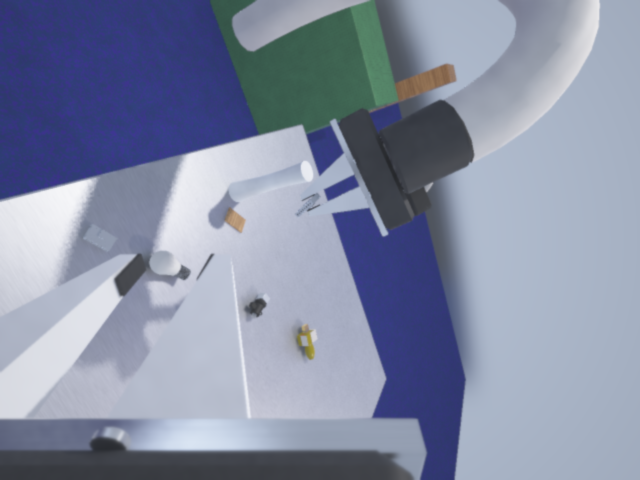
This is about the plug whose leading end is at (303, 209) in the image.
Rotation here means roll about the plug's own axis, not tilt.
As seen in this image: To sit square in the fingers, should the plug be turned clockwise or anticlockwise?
clockwise
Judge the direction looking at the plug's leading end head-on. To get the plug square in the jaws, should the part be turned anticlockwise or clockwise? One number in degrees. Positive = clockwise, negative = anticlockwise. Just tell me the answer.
+14.0
